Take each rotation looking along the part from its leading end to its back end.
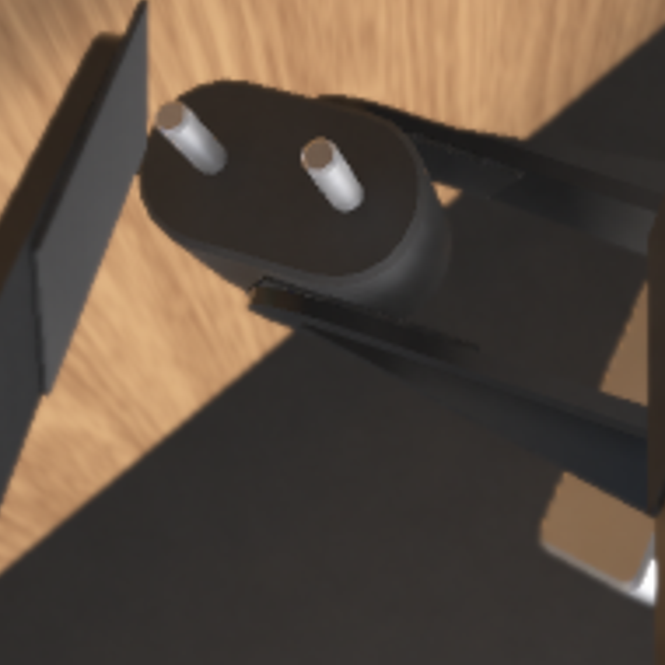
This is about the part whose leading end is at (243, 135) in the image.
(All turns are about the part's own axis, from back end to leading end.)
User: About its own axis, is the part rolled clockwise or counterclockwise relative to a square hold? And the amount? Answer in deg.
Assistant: Clockwise, 1 deg
